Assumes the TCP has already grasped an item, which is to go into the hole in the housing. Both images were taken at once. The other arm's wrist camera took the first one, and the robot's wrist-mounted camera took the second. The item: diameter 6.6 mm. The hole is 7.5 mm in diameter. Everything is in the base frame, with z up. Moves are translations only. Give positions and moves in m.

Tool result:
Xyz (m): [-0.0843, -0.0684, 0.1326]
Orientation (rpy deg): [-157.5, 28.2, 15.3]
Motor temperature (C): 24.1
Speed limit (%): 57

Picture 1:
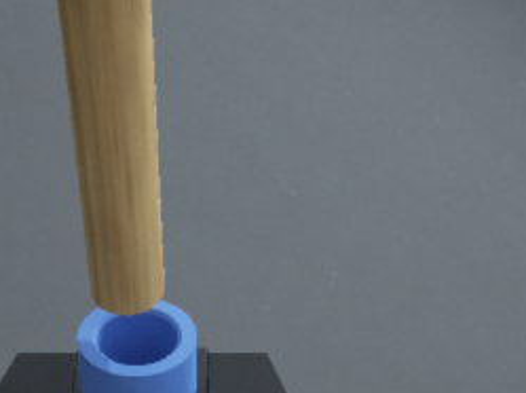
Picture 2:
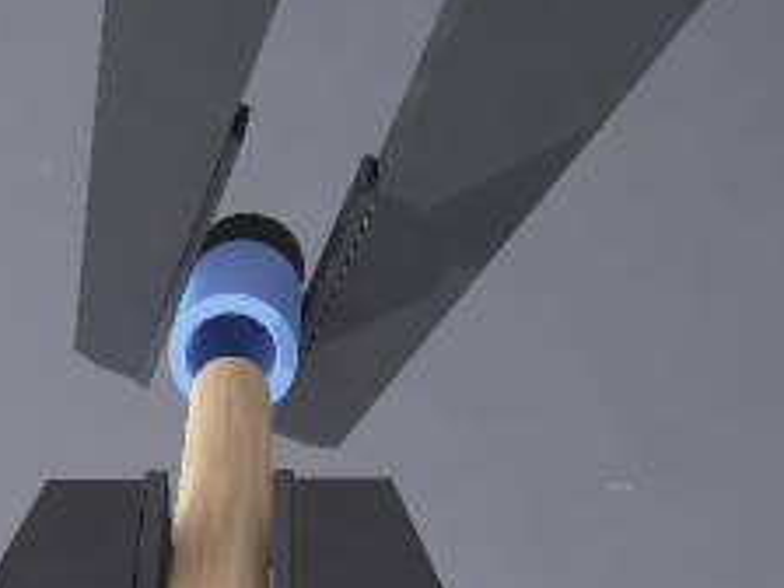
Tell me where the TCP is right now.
[-0.0843, -0.0684, 0.1326]
